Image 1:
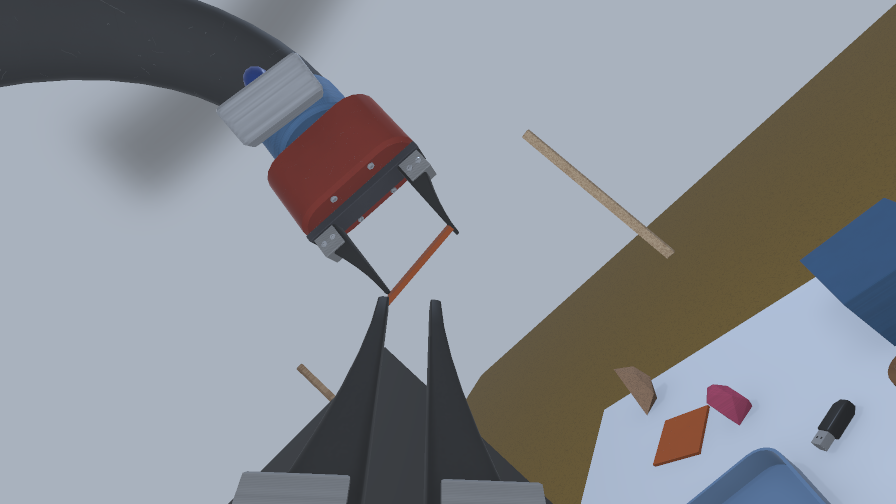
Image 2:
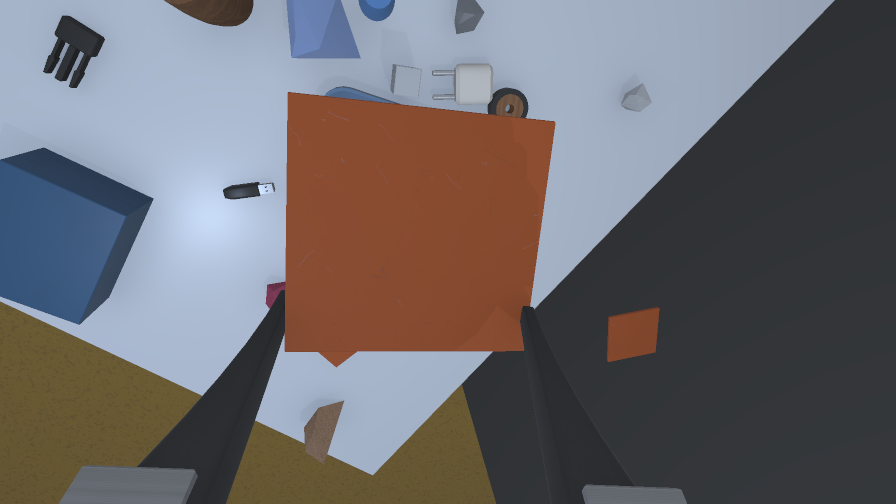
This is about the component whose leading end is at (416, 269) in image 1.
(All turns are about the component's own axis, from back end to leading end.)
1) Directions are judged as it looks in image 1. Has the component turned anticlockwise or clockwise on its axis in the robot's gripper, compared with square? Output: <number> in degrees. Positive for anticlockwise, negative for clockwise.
+8.0

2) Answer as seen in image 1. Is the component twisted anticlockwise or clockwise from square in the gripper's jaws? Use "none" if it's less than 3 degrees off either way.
Anticlockwise
